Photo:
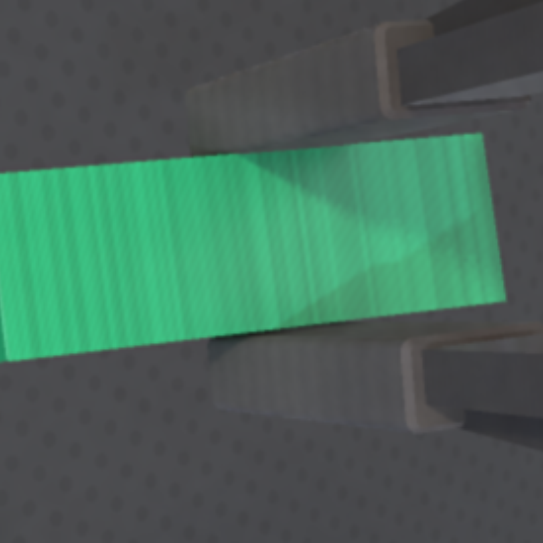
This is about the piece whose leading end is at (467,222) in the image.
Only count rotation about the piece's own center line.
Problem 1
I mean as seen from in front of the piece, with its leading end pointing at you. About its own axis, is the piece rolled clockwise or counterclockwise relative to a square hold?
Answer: clockwise

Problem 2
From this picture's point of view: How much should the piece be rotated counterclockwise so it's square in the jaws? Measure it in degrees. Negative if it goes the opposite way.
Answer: -4

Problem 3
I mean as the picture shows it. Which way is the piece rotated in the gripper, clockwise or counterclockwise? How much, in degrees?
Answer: counterclockwise, 4°
